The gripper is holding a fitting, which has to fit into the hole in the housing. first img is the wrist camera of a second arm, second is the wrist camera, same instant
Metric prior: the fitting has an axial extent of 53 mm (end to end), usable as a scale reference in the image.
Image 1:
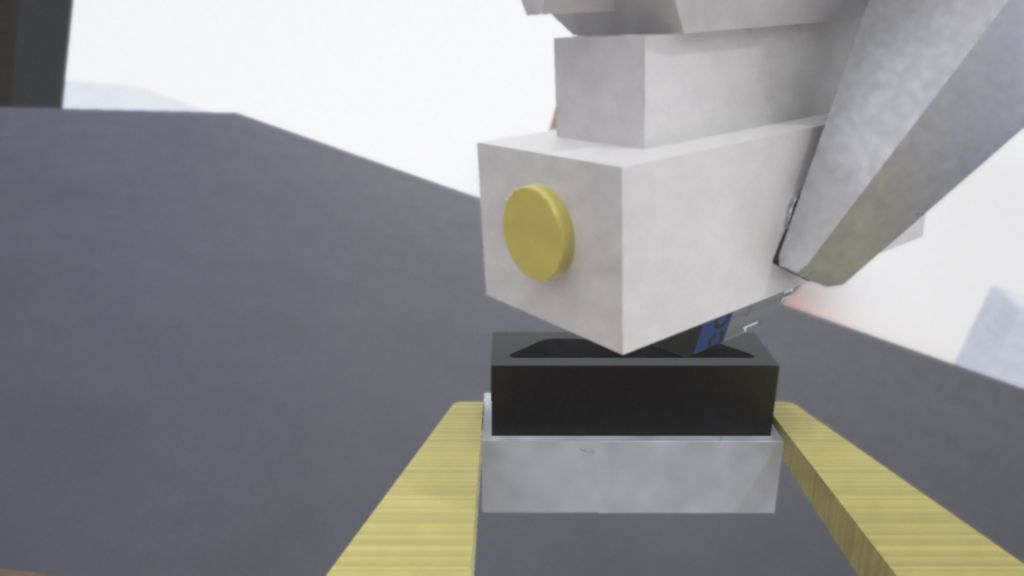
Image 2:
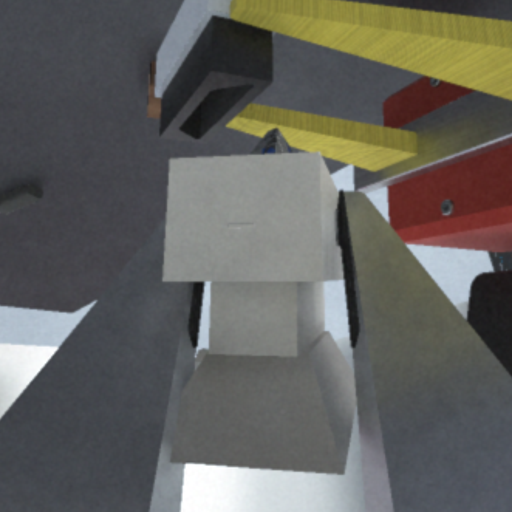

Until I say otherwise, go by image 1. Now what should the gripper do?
Tilt the fitting's tail end 3° to the right, pivoting on its leading end. Twist it 36° clockwise, as seen from its tail end. Shift the fitting 12 mm to the left and 10 mm further from the camera. Then guide it straight in.
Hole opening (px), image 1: (628, 348)
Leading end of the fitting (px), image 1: (715, 338)
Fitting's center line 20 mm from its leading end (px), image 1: (721, 195)
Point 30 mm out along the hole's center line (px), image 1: (639, 154)
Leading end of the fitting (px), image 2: (278, 137)
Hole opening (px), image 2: (208, 113)
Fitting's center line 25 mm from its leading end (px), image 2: (278, 257)
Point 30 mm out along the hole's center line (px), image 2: (205, 249)
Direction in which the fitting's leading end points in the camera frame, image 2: [0.00, -0.96, 0.26]
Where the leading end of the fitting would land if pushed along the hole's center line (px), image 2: (277, 107)
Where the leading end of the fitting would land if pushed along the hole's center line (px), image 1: (711, 385)
